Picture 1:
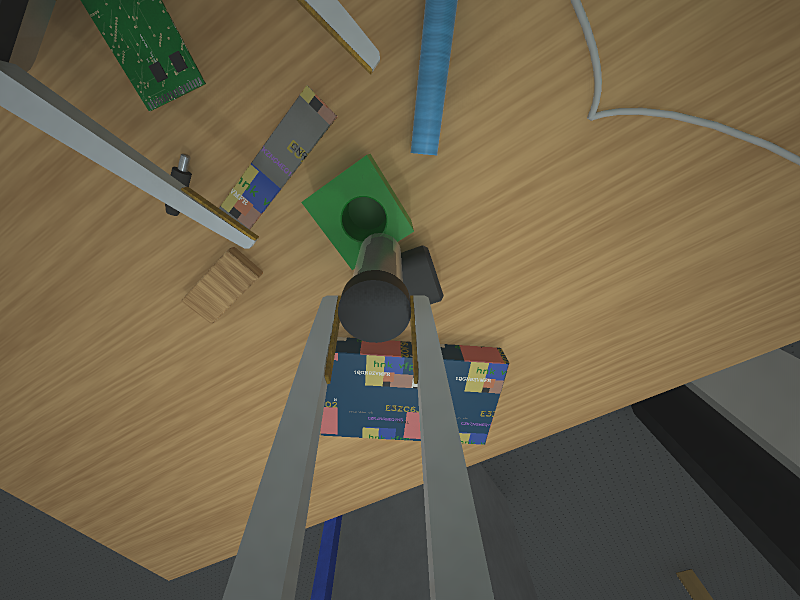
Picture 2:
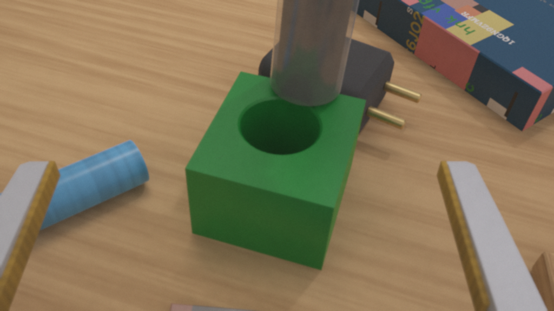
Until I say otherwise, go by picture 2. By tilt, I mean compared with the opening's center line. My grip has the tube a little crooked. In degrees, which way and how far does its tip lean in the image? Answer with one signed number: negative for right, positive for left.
2°
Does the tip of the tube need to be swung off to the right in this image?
Yes.
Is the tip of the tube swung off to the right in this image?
No.
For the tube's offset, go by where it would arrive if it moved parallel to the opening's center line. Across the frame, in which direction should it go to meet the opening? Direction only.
left
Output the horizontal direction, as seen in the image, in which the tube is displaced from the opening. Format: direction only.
right
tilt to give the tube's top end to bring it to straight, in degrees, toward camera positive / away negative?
+2°
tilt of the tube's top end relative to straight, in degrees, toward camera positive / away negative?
-2°
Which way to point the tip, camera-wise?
Away from the camera.
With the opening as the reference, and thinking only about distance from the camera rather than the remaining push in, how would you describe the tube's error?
Further from the camera than the target
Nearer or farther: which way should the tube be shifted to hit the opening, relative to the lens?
Nearer
